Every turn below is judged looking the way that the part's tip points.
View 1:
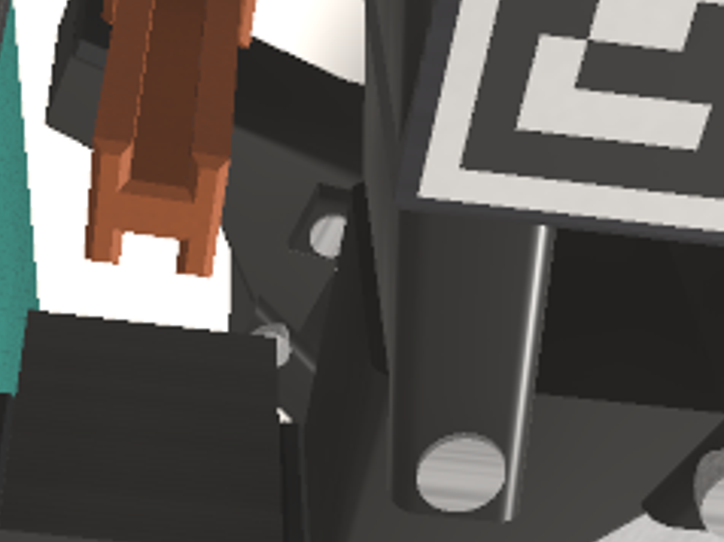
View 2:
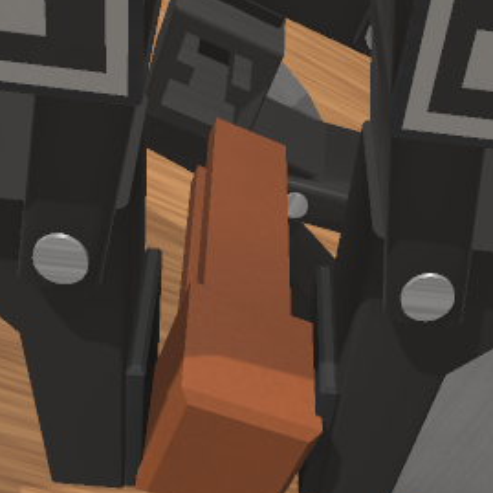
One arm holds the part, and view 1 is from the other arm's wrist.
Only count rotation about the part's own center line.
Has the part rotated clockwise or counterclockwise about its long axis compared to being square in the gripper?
Clockwise

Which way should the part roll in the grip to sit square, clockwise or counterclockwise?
Counterclockwise
